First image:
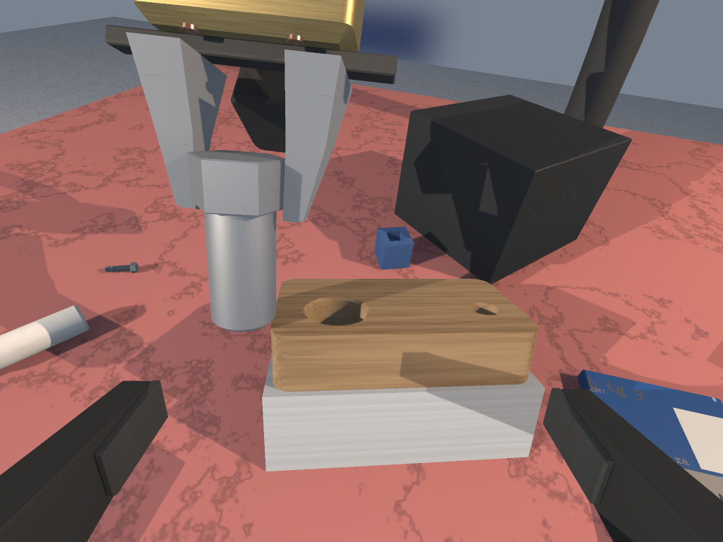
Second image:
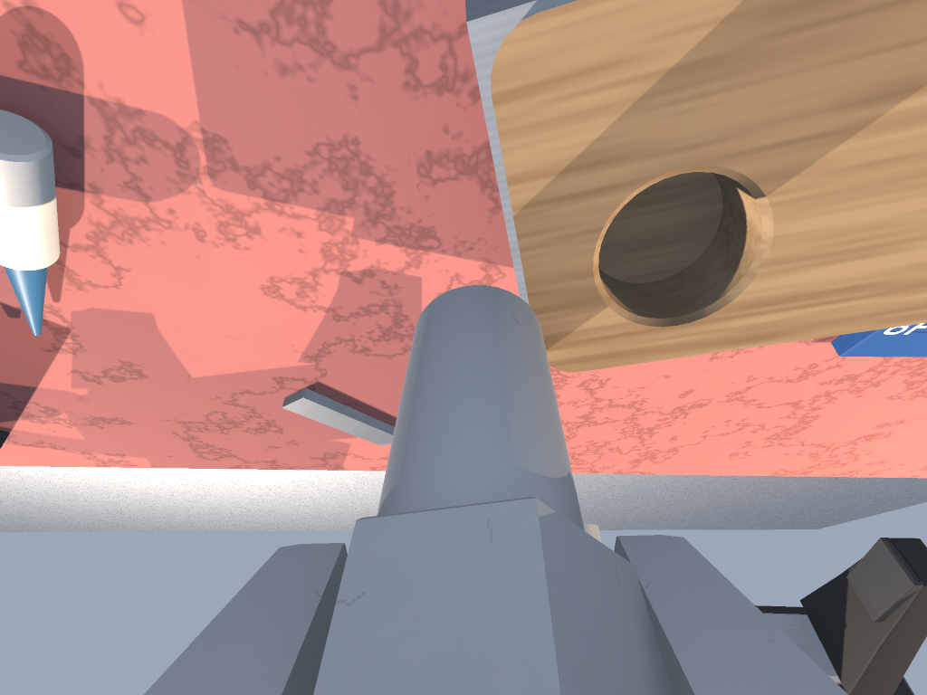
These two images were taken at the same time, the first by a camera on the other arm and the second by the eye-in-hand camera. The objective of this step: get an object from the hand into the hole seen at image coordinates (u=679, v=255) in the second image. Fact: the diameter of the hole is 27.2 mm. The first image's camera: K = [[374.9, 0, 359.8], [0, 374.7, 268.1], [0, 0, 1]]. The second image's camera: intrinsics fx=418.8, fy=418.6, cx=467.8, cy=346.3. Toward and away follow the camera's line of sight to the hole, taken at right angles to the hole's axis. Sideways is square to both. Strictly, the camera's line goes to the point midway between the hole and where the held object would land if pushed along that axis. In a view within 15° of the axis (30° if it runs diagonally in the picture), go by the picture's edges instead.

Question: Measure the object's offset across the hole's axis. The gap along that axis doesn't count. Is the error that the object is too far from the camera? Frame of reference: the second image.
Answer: Yes

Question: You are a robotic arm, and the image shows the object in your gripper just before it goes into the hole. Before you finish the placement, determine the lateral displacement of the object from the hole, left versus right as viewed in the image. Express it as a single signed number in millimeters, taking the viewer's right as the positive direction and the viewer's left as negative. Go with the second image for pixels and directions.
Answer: -39.1 mm

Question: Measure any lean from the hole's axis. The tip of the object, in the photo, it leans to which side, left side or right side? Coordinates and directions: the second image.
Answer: left

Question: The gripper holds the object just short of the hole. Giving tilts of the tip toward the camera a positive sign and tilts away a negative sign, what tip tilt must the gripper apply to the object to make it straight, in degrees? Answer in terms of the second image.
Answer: -3°

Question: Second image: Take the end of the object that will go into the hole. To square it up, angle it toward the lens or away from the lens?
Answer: Away from the lens
